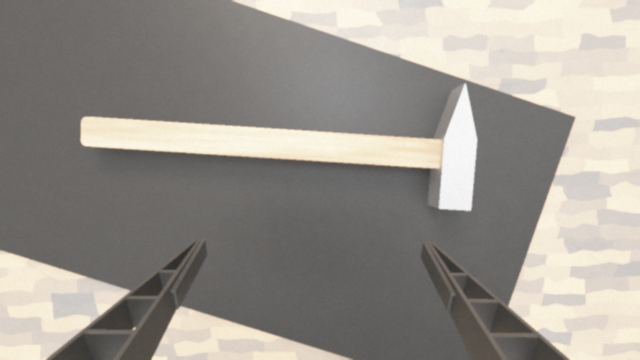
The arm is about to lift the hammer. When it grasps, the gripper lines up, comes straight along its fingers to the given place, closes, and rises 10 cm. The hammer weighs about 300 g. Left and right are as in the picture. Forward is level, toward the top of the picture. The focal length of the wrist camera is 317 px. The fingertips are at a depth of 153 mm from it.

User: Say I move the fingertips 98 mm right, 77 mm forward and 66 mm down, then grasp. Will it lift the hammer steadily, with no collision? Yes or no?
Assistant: Yes

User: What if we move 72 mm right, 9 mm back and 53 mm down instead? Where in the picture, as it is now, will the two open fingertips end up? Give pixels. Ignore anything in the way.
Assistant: (344, 239) and (502, 241)

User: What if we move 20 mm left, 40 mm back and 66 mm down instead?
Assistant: (211, 279) and (360, 280)
